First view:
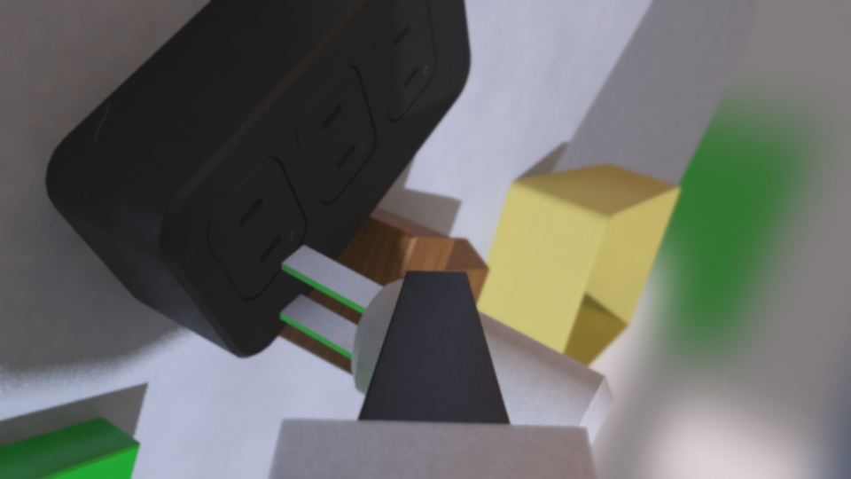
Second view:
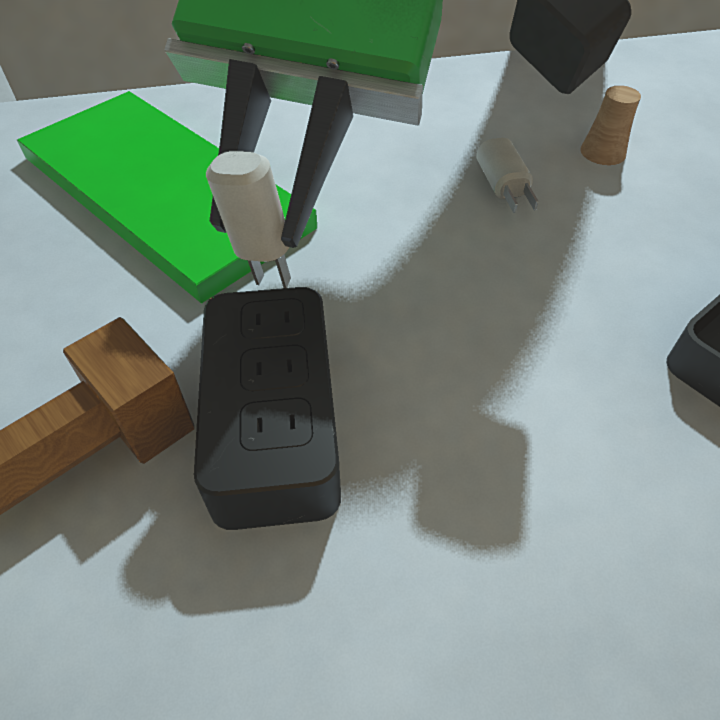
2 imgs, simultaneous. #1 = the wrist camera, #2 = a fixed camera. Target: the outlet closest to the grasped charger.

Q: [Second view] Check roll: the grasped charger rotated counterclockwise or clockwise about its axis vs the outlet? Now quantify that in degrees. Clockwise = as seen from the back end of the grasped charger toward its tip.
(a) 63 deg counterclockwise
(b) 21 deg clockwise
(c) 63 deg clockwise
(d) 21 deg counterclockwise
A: b
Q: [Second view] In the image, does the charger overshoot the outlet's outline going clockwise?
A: Yes.
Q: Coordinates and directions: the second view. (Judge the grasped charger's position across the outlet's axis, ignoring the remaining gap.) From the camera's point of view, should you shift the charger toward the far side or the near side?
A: The near side
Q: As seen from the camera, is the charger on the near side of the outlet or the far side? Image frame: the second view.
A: far
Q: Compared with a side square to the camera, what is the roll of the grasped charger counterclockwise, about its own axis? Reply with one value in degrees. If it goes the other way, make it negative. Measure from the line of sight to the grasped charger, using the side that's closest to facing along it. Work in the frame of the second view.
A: -32
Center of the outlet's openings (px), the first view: (261,231)
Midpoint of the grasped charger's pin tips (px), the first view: (290,281)
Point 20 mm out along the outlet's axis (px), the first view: (340,268)
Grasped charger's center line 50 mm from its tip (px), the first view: (530,414)
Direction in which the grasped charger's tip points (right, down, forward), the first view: [-0.85, -0.42, 0.32]
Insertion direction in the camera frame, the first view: [-0.84, -0.36, 0.41]
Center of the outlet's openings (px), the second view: (272,318)
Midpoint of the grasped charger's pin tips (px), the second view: (273,282)
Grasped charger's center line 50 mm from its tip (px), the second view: (243,187)
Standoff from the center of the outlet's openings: 14.5 mm
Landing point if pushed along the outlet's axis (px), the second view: (277,305)
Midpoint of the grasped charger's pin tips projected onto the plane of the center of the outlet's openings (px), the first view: (232,253)
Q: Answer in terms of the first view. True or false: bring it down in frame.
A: False
